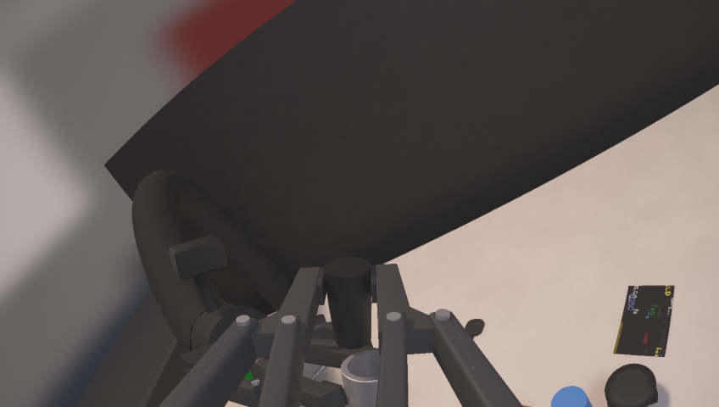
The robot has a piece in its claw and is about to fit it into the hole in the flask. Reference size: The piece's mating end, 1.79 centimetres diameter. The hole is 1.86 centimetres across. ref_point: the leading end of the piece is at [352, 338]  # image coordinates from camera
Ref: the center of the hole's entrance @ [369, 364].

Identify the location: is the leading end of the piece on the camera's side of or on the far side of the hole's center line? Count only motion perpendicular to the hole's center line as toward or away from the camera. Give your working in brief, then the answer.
Tip at [352, 338], hole at [369, 364]
Gap along the axis ≈ 8.0 mm
Pushed straight in, it lands at [354, 353]
Its miss has a component of 12.5 px away from the camera
Scale that way ≈ 1.24 px/mm
Offset = 12.5 / 1.24 = 10.1 mm
Answer: far side
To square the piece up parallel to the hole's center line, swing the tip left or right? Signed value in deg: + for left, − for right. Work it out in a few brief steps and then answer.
Tip at [352, 338]
30 mm back along its center line: [347, 278]
If it were straight, that would be at [345, 275]
The difference has a component of 2.5 px right
At about 2.47 px/mm, that's 2.5 / 2.47 = 1.0 mm
Its rear end leans asin(1.0 / 30) = 2° that way, so its tip points left
Answer: -2
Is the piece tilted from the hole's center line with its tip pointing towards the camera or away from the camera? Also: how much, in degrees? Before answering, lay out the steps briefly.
If it were straight, the piece would be seen about 60° from end-on
It's seen about 54° from end-on
Its rear end leans 60 - 54 = 6° towards the camera, so its tip points away from the camera
Answer: 6° away
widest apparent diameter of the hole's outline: 44 px
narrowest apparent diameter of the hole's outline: 24 px
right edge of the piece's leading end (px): [371, 337]
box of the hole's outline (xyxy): [347, 352, 391, 377]
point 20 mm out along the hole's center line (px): [364, 324]
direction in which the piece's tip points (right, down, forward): [0.06, 0.96, 0.28]
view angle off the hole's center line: 56°
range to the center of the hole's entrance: 17.1 cm
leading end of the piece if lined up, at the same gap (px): [367, 349]
